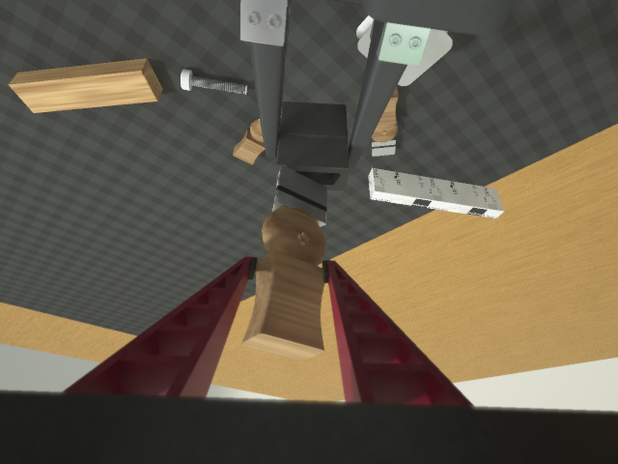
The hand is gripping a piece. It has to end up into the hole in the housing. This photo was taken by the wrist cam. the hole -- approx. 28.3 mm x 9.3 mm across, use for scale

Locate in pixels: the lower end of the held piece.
(301, 181)

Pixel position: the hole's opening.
(311, 178)

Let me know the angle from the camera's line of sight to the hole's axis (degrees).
47.8 degrees

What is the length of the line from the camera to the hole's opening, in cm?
19.1 cm

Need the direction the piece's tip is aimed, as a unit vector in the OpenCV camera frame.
[0.07, -0.82, 0.57]

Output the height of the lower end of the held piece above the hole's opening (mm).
3 mm

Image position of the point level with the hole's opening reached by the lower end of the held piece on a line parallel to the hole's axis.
(301, 175)

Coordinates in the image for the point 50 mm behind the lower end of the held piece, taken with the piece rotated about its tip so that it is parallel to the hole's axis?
(297, 269)

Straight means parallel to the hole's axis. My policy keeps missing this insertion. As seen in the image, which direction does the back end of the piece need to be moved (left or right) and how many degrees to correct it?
Right, 2.7 degrees

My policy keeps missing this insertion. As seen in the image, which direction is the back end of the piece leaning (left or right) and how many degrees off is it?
Left, 2.7 degrees

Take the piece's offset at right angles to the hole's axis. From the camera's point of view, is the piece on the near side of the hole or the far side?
The near side.

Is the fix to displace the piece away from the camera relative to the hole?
Yes

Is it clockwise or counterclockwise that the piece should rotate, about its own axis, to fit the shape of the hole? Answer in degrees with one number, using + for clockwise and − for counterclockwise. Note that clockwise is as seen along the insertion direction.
-30.3

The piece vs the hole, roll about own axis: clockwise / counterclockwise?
Clockwise

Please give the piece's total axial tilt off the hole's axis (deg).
2.7 degrees
